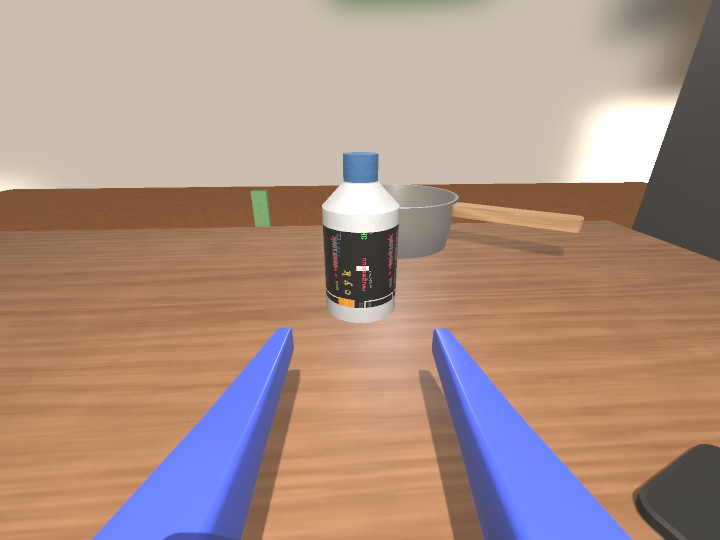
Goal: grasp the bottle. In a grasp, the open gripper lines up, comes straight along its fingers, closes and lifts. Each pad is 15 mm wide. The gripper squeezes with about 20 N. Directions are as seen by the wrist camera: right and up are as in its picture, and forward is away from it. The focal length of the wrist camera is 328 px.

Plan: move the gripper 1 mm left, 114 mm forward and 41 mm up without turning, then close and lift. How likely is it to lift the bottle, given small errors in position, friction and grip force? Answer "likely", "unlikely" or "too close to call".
likely

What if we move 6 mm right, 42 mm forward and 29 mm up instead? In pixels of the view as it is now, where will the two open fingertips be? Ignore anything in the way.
(315, 280) and (427, 280)

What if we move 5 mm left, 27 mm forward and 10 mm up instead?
(293, 311) and (413, 312)
